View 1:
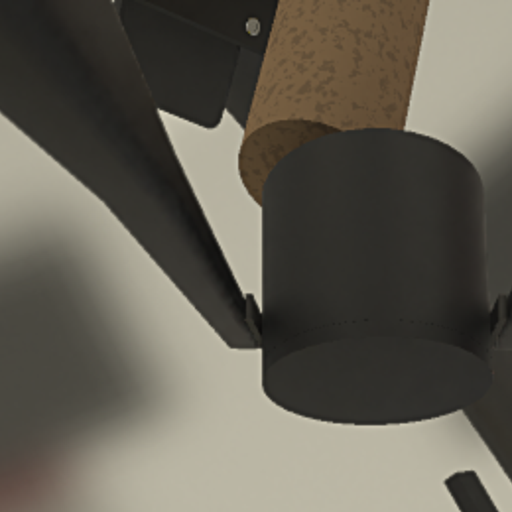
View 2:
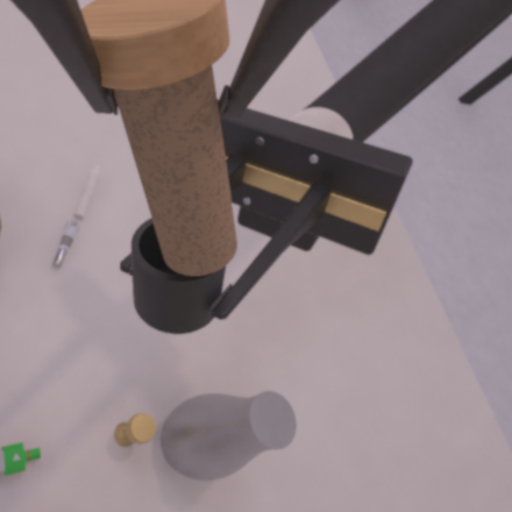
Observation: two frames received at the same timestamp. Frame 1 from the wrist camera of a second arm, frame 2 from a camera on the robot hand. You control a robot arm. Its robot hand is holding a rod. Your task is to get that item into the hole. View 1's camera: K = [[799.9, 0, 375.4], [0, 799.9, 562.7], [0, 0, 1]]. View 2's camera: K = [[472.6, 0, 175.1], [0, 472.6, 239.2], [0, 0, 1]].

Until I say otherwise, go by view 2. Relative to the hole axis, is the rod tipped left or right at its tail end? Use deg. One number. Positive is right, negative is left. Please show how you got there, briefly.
Leading end at (199, 247)
50 mm back along its center line: (174, 132)
If it were straight, that would be at (211, 130)
The difference has a component of 36.7 px left
At about 3.3 px/mm, that's 36.7 / 3.3 = 11.1 mm
Its tail end leans asin(11.1 / 50) = 13° that way, so its leading end points right
Final answer: -13
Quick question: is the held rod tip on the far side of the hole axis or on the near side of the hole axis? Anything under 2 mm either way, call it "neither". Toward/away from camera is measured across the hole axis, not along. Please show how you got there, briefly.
View 2: leading end at (199, 247), hole at (179, 244)
View 1: leading end at (314, 182), hole at (372, 205)
Let g be the gap along the axis, d the offset away from view 2's camera, and s the offset to the right in view 2
s ≈ 7.8 mm
In view 2 it looks -0.7 mm out along the axis: 0.71 g + 0.7 d - 0.02 s = -0.7
In view 1 it looks -10.5 mm across the axis (right is positive): 0.47 d - 0.88 s = -10.5
Solving: g = 6.9 mm, d = -7.7 mm
Final answer: near side
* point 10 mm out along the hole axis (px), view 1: (371, 153)
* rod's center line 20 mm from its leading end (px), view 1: (334, 96)
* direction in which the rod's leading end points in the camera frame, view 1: [-0.17, 0.95, -0.27]
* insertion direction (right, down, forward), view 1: [0.02, 0.99, -0.16]
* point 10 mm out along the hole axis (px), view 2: (180, 225)
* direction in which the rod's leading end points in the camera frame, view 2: [0.19, 0.71, 0.68]
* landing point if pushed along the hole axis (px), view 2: (198, 259)
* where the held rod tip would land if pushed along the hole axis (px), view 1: (315, 216)
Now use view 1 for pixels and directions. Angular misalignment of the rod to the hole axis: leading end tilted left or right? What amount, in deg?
11° left
